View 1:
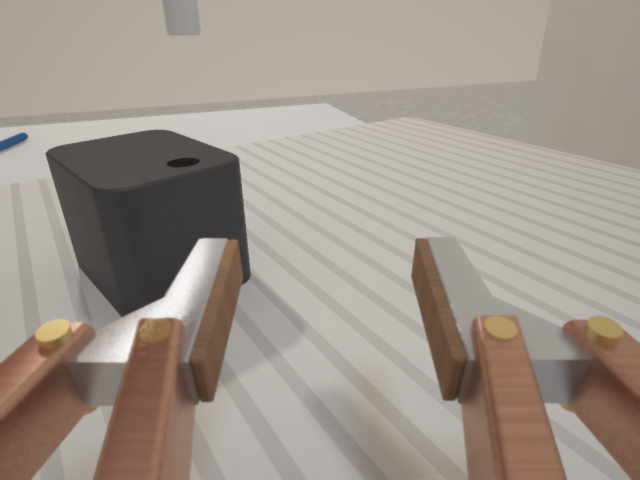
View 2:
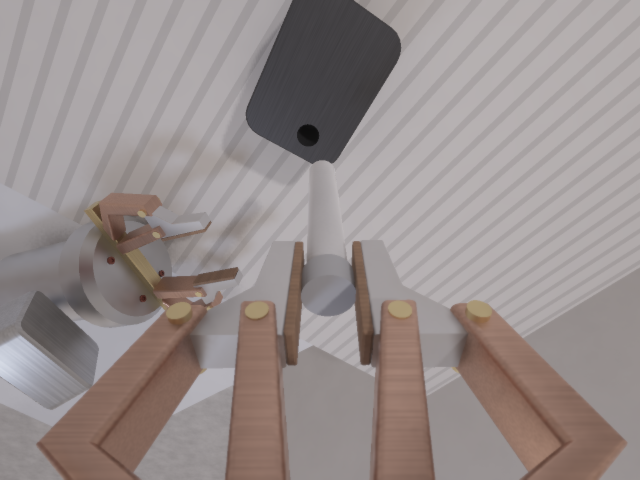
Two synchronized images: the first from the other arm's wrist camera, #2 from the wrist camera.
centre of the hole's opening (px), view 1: [183, 162]
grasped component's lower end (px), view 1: [184, 35]
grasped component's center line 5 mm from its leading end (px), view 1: [182, 18]
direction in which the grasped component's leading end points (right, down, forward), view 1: [0.01, 0.90, 0.43]
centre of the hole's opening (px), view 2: [308, 135]
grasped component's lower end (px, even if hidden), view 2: [322, 172]
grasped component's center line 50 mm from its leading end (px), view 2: [325, 236]
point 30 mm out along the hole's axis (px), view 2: [305, 155]
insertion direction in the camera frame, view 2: [0.00, -0.55, 0.83]
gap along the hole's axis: 41.6 mm
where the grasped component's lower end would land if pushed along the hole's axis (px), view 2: [322, 141]
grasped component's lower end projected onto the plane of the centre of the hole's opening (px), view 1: [201, 157]

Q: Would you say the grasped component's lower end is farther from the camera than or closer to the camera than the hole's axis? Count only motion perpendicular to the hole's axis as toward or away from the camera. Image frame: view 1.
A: farther

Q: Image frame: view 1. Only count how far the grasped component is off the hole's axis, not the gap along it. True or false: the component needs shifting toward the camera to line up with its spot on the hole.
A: True

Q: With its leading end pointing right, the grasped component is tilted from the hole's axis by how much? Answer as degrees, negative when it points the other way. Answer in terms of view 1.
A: -0.7
